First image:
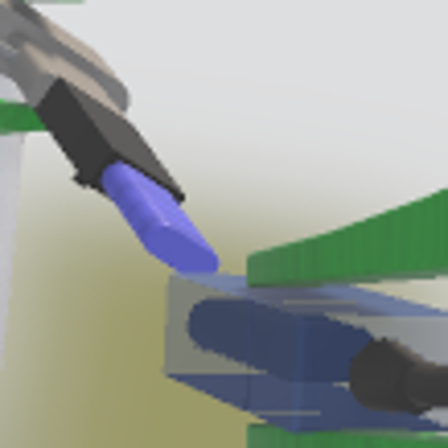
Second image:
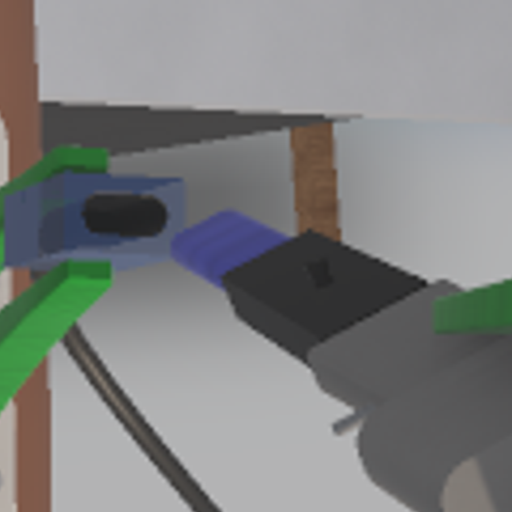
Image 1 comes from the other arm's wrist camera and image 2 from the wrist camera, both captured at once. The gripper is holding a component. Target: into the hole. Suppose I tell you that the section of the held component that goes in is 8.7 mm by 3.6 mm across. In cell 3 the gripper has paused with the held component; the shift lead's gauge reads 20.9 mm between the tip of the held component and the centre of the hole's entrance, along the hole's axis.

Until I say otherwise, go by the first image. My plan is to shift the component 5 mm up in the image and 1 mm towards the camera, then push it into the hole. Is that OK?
Not yet. That move goes the wrong way. Tilt the component's back end 16 degrees down in the image, pivoting on its leading end. Twist it 30 degrees clockwise, as seen from its back end. Shift the component 5 mm down in the image and 1 mm towards the camera. Then slide it straight in.
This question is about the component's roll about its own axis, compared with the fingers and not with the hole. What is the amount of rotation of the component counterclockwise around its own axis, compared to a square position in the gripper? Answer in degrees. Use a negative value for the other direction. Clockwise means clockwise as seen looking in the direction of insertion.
30
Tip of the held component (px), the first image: (183, 254)
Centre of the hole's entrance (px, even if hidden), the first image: (240, 324)
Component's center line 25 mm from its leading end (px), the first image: (119, 167)
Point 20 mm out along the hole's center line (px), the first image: (161, 296)
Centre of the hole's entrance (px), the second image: (125, 214)
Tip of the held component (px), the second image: (206, 236)
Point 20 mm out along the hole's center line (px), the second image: (182, 196)
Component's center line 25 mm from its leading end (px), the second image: (304, 290)
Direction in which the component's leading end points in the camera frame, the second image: [-0.41, -0.25, 0.88]
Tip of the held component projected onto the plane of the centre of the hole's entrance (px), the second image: (144, 251)
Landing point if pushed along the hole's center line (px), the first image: (267, 278)
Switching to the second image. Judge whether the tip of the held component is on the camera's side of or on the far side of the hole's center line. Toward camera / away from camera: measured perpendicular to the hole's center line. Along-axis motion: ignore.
Far side
